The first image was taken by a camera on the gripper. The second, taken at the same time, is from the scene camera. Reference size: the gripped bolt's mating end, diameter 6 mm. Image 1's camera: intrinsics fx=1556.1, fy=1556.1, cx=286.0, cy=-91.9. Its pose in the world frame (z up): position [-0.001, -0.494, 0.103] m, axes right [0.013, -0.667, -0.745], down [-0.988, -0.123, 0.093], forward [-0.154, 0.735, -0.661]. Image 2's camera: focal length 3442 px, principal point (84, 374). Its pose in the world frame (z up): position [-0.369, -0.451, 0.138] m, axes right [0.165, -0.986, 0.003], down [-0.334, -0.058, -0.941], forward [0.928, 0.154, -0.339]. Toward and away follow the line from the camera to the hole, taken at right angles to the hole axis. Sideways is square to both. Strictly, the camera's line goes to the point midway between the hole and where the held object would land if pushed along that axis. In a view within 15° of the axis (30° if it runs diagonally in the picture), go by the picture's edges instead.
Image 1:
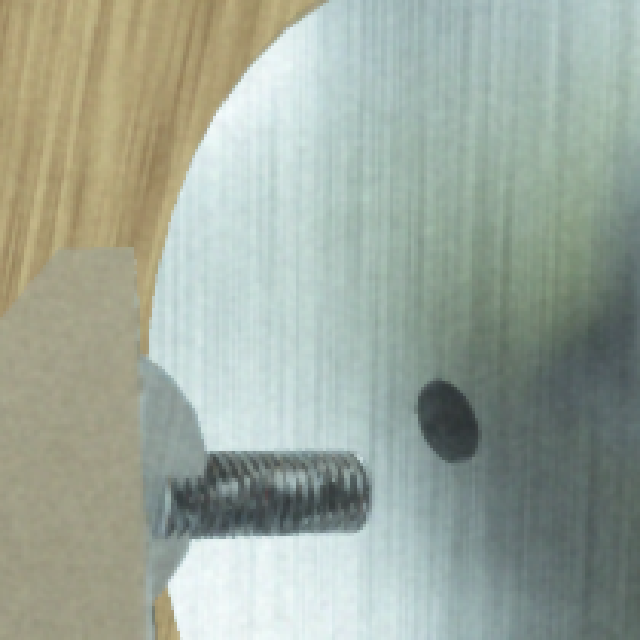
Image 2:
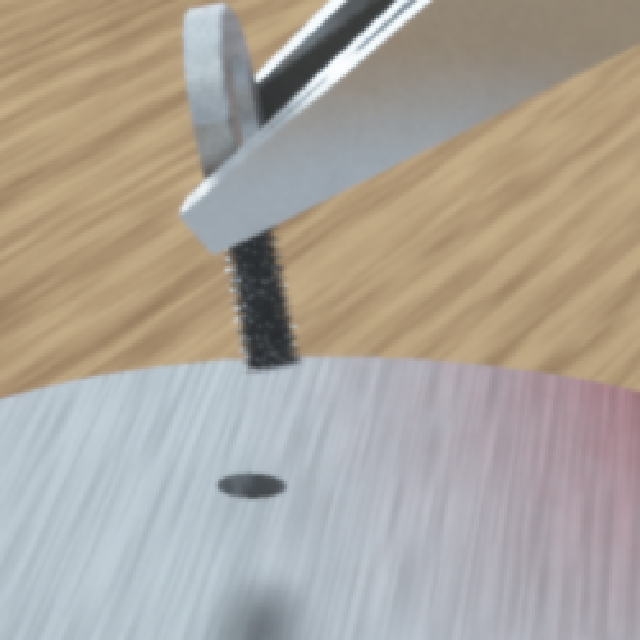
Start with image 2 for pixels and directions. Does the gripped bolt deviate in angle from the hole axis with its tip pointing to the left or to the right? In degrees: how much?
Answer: right, 11°
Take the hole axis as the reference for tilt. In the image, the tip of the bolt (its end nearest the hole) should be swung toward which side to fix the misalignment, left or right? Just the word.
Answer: left
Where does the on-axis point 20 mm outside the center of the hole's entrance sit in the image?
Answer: (255, 289)
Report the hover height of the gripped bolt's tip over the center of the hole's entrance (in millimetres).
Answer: 12 mm
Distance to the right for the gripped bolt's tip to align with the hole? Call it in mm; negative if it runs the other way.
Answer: -2
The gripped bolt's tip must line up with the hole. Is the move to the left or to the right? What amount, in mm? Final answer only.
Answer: left, 2 mm
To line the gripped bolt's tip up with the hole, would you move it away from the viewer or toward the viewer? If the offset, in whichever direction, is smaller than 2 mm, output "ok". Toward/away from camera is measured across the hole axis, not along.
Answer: ok
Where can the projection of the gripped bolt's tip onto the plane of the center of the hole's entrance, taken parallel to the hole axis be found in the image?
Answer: (270, 489)
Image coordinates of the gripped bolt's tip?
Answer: (273, 368)
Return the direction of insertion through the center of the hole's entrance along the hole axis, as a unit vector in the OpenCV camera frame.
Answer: [0.00, 0.94, 0.34]
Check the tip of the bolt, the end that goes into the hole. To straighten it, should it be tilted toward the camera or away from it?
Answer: Away from it
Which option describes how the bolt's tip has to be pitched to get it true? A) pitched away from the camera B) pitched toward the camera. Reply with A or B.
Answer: A
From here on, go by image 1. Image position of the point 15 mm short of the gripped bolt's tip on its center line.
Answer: (172, 495)
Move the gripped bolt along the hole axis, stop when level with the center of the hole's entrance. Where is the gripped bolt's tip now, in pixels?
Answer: (465, 438)
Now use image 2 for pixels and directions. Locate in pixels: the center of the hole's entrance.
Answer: (251, 485)
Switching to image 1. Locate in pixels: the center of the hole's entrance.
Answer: (447, 422)
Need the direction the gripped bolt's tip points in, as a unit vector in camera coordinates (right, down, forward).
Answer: [0.85, 0.17, 0.50]
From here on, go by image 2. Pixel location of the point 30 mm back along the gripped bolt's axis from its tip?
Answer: (218, 58)
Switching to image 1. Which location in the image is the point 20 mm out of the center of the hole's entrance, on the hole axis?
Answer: (257, 509)
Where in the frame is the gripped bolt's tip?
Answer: (352, 491)
